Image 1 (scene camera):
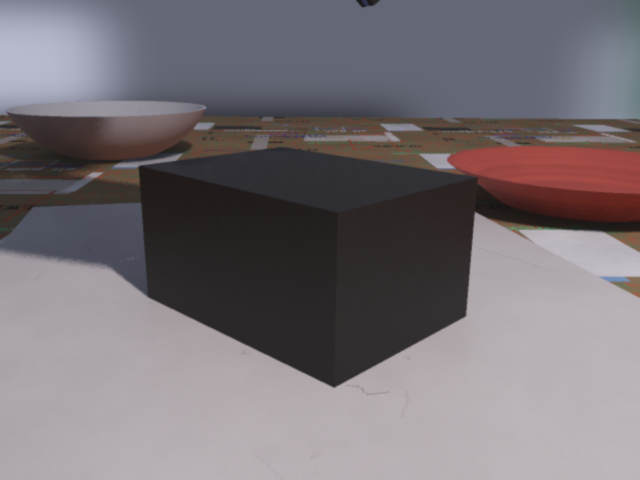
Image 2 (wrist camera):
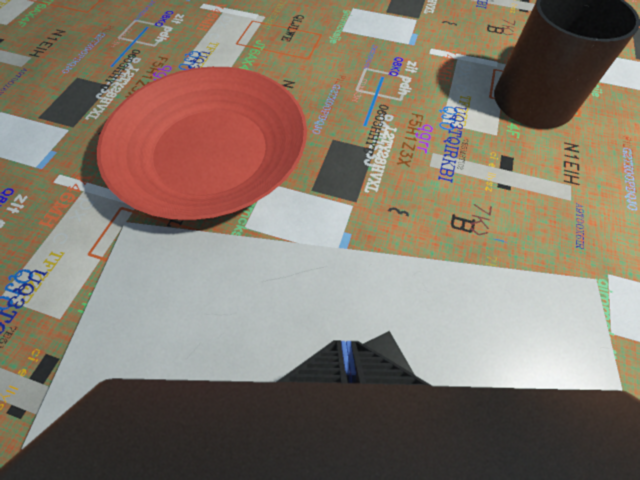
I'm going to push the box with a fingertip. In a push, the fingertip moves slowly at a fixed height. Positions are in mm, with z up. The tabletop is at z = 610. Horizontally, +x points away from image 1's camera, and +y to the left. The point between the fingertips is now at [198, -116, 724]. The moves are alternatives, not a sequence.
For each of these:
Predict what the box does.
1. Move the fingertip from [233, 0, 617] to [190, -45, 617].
It slides, and turns counterclockwise by about 15° (seen from above).
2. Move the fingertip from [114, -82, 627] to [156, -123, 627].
It slides, and turns counterclockwise by about 30° (seen from above).
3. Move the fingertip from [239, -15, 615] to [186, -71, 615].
It slides, and turns counterclockwise by about 25° (seen from above).
